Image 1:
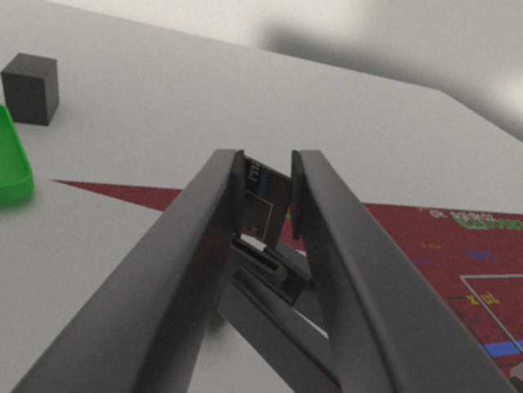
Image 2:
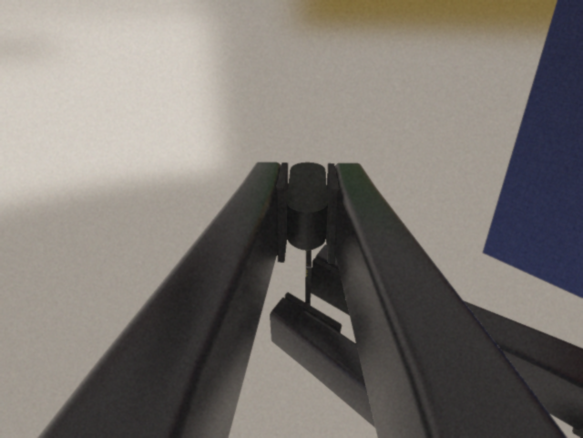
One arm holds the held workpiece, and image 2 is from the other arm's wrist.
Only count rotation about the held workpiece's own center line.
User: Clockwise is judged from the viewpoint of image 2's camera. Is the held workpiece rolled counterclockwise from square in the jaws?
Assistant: Yes
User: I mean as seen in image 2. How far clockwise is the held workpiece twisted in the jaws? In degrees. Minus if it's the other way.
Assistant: -33
